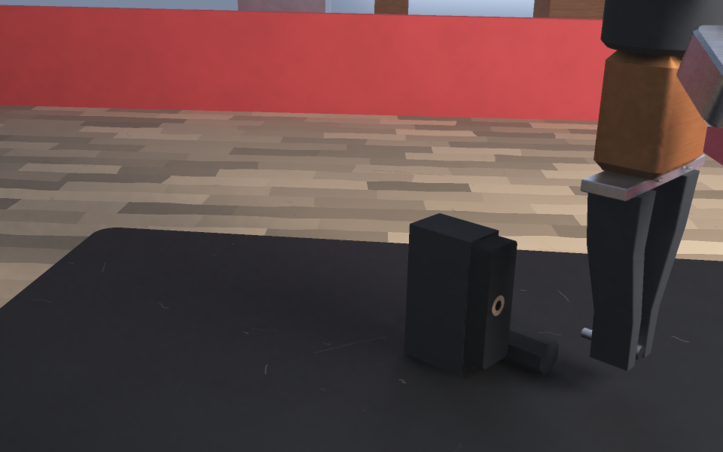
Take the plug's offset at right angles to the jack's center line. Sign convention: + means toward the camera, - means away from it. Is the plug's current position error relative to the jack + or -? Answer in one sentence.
The error is -.

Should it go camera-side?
Yes.
